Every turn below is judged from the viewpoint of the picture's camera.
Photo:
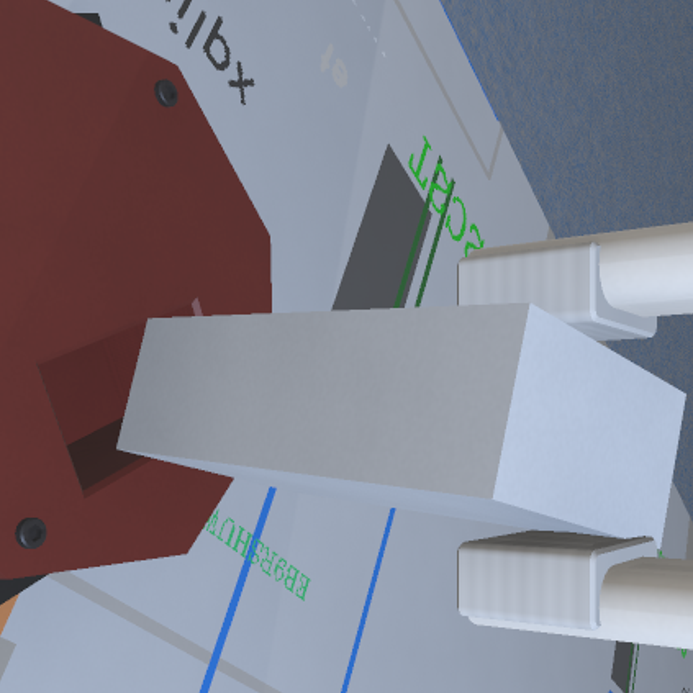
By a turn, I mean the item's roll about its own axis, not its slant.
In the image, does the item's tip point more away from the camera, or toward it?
away

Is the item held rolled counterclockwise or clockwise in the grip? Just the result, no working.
clockwise
